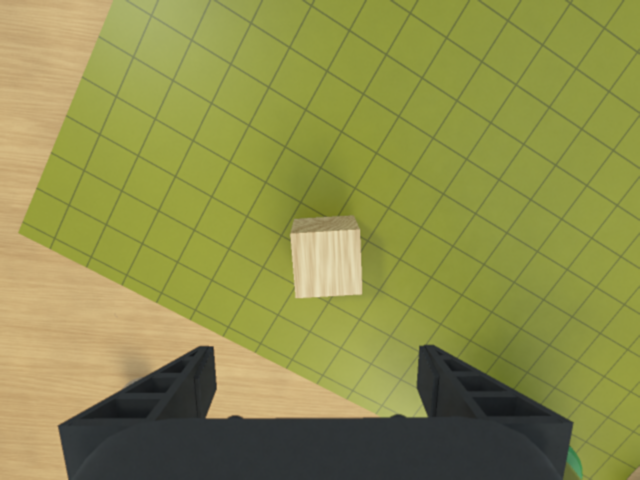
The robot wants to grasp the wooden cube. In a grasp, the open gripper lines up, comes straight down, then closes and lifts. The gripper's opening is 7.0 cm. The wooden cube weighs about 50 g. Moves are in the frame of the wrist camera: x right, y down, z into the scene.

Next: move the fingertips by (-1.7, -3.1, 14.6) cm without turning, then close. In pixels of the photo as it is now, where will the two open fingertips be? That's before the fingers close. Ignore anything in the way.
(245, 259) and (344, 258)

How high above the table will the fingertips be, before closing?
1.9 cm

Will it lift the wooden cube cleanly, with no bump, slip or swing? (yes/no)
no

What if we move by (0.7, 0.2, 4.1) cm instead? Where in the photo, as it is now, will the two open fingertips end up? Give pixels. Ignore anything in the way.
(255, 344) and (412, 343)

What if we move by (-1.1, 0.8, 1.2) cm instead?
(194, 378) and (379, 377)
